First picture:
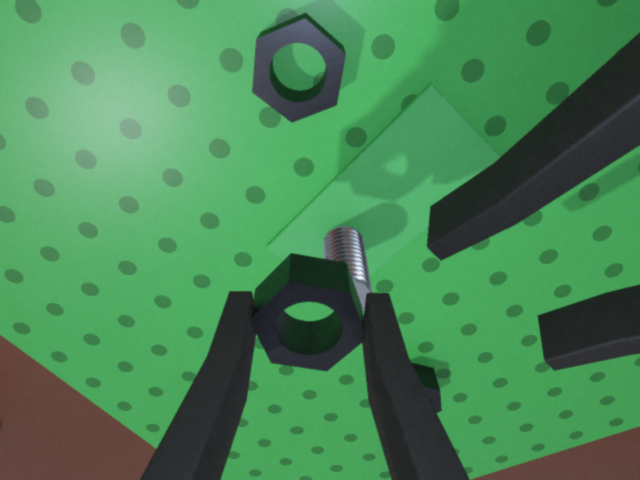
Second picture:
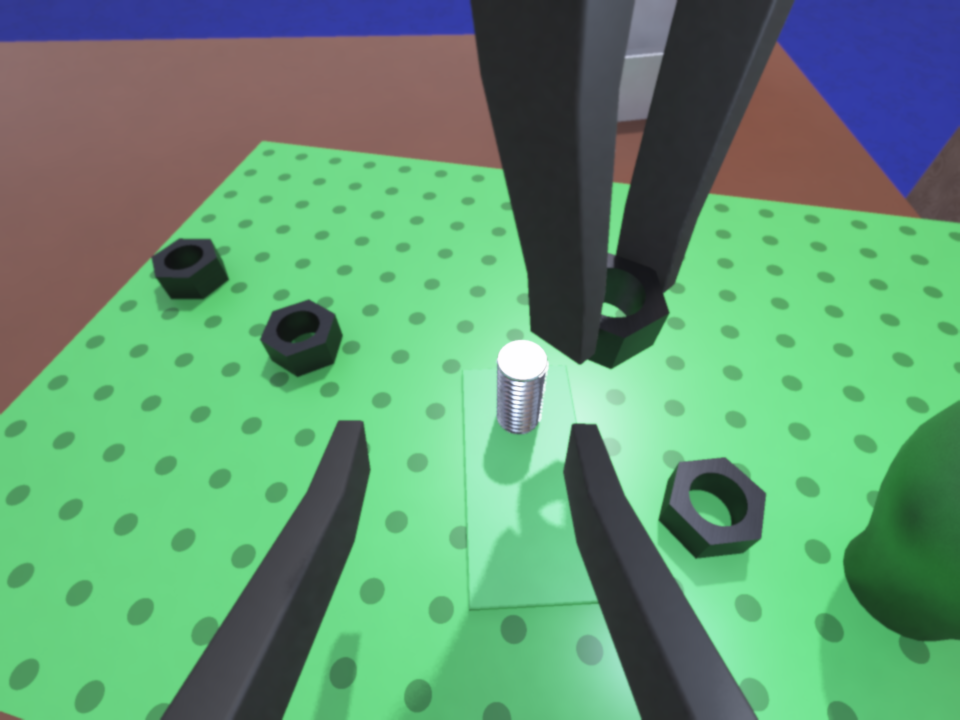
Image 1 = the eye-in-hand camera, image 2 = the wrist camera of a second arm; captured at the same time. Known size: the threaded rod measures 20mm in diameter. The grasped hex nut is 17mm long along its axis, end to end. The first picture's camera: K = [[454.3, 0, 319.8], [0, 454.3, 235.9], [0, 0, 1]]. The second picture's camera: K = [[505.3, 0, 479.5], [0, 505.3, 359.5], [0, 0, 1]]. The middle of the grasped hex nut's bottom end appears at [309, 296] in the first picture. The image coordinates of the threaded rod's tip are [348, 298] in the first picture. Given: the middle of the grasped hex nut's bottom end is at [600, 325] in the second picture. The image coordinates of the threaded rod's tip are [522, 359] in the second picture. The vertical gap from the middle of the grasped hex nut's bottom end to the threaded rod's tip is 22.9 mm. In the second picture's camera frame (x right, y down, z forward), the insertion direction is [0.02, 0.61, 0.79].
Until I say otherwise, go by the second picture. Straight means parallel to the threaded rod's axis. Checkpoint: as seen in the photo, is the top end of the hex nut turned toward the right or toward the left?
right
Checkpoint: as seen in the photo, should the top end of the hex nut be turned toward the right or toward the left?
left
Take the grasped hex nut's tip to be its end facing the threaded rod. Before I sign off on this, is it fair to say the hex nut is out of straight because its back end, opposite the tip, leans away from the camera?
No
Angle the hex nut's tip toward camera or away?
toward
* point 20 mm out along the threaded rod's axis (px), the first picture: [352, 333]
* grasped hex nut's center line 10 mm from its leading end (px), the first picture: [309, 315]
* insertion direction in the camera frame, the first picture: [-0.01, -0.54, 0.84]
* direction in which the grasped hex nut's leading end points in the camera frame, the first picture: [-0.01, -0.48, 0.88]
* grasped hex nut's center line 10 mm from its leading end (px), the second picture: [607, 305]
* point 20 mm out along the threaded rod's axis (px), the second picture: [524, 324]
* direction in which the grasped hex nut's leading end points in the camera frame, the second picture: [-0.02, 0.57, 0.82]
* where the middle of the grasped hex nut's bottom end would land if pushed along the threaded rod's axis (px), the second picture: [590, 365]
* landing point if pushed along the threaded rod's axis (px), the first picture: [309, 257]
